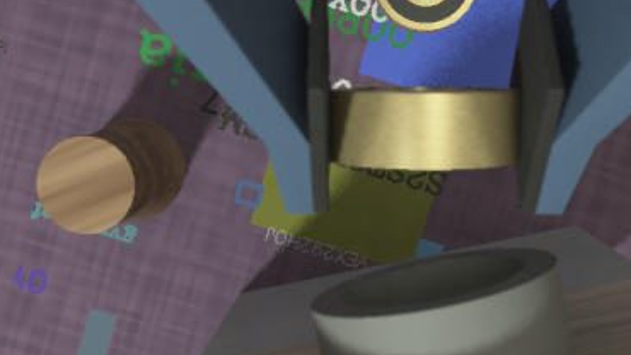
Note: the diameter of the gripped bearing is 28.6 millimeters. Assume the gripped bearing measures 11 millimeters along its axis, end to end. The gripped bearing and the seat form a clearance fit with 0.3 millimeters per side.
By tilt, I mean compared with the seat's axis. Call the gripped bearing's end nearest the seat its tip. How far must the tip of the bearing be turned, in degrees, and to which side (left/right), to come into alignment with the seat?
12 degrees, right
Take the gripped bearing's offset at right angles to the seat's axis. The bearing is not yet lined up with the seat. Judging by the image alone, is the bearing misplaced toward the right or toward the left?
Toward the right
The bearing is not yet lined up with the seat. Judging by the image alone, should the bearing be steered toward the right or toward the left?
Toward the left
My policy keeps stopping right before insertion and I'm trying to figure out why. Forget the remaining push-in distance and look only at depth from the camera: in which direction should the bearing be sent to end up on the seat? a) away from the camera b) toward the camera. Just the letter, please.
a
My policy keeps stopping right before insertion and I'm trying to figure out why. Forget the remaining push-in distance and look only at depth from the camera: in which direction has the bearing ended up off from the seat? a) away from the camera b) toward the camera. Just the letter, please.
b
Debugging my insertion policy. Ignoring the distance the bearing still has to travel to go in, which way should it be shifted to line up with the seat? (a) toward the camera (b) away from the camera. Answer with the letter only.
b
